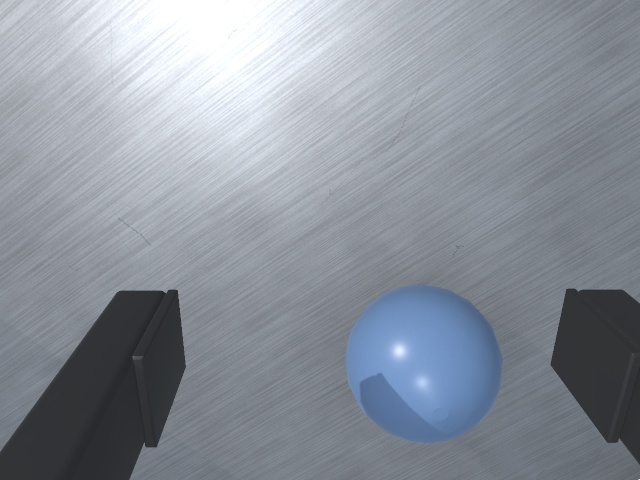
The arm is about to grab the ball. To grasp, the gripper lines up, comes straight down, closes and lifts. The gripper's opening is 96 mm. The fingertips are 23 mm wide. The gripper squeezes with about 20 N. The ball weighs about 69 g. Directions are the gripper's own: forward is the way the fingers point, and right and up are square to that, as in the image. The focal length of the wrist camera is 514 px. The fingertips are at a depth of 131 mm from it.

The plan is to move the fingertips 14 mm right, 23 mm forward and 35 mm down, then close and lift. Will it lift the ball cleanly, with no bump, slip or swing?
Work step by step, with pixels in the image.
Open fingertips: (251, 385) and (546, 383)
Their height above the table: 64 mm
Way in: clear.
Between the pads: nothing. They close 4 mm short of it.
Answer: No
